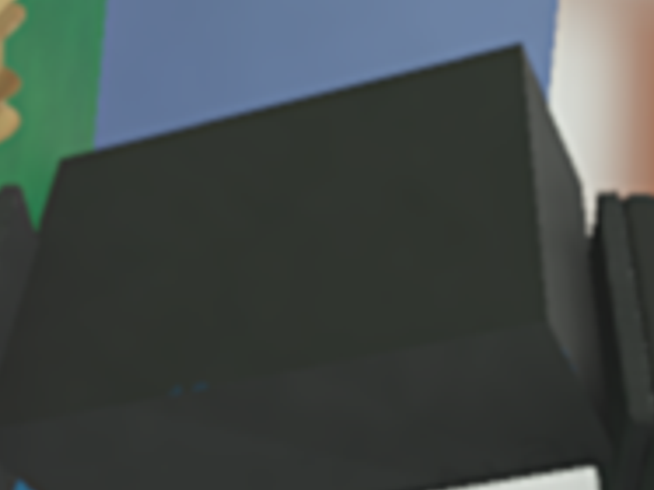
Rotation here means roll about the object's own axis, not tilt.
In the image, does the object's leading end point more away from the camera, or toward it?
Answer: away
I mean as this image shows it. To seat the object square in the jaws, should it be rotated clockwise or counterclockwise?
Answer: clockwise
